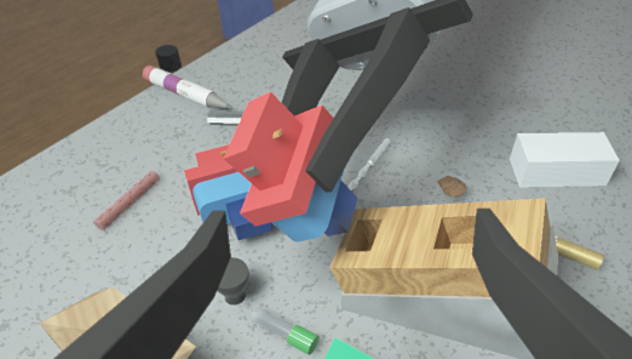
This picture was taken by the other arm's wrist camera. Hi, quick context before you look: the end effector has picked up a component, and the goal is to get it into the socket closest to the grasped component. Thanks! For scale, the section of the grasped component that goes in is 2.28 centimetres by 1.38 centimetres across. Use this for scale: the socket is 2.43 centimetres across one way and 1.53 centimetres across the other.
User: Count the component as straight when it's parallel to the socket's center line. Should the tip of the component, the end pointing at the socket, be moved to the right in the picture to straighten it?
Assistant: No

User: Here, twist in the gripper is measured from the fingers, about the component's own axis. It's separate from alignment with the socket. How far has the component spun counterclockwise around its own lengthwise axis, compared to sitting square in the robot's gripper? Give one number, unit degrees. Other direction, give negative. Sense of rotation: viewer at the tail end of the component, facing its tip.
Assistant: 12
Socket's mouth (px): (364, 235)
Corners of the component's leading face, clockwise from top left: (338, 203), (357, 198), (349, 232), (329, 236)
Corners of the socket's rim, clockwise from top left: (357, 220), (382, 219), (370, 251), (345, 251)
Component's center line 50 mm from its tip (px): (283, 159)
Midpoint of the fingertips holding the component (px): (289, 184)
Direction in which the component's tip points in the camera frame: [0.57, 0.54, 0.61]
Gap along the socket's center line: 17.0 mm
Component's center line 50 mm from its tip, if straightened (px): (306, 142)
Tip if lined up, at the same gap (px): (353, 213)
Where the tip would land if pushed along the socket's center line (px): (354, 239)
